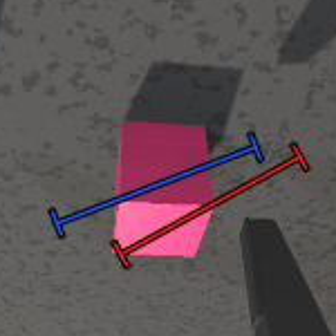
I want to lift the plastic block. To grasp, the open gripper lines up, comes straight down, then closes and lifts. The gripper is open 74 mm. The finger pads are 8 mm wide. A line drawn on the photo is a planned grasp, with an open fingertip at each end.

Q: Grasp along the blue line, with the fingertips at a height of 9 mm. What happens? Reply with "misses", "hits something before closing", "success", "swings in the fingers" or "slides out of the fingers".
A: success
